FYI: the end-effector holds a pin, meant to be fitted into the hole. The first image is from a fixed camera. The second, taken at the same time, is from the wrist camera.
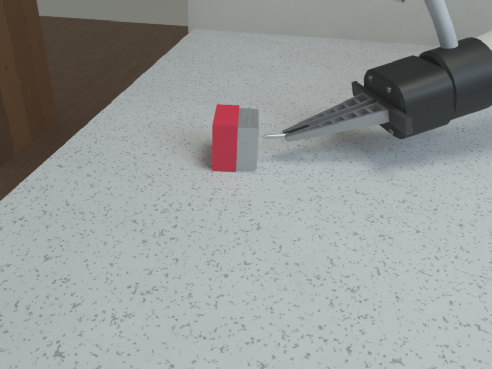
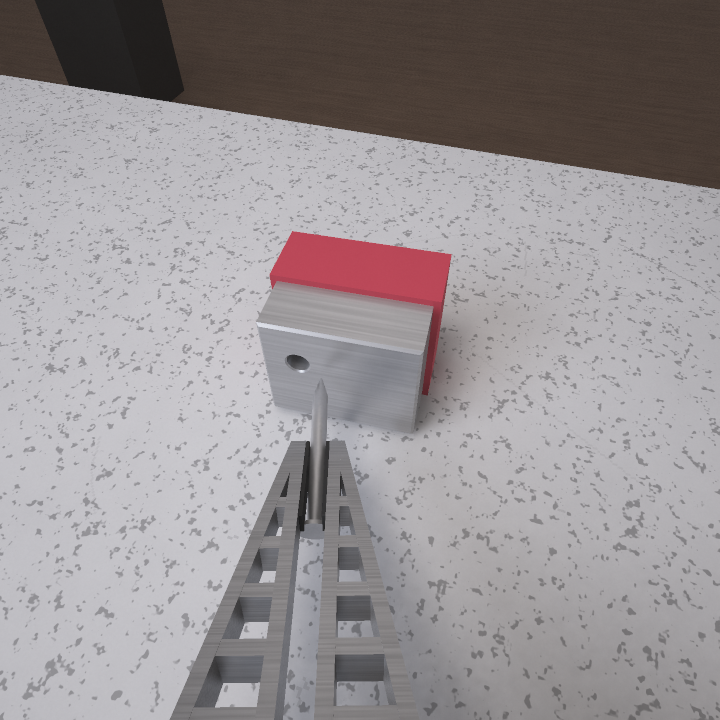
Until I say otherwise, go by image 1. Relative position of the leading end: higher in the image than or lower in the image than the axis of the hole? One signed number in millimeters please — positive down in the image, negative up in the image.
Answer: -1.3
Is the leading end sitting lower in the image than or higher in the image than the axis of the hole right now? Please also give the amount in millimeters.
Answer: Higher, 1.3 mm
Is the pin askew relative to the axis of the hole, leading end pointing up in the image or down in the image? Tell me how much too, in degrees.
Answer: Down, 6 degrees
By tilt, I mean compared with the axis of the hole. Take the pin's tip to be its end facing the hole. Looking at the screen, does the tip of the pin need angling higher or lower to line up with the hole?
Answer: Higher
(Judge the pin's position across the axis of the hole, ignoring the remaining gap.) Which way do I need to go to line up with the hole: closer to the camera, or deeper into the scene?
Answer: Closer to the camera.
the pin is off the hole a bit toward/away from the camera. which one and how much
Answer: away, 7.9 mm
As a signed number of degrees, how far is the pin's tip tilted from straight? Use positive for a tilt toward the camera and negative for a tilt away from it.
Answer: +13°
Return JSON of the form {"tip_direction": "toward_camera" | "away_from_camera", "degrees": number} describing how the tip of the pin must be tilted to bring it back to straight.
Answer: {"tip_direction": "away_from_camera", "degrees": 13}
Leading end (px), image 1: [260, 137]
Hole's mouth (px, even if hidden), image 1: [258, 138]
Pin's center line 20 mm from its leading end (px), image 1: [281, 135]
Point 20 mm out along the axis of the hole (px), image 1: [280, 139]
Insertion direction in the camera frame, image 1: [-1.00, -0.05, -0.01]
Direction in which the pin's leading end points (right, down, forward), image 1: [-0.97, 0.08, -0.22]
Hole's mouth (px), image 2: [297, 363]
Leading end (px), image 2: [321, 378]
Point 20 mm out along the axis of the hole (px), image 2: [274, 419]
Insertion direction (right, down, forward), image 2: [0.24, -0.74, 0.63]
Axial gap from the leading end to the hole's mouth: 2.2 mm
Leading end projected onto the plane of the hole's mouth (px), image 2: [323, 372]
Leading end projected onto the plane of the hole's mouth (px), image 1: [258, 137]
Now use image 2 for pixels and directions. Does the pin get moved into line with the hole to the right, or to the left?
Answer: left
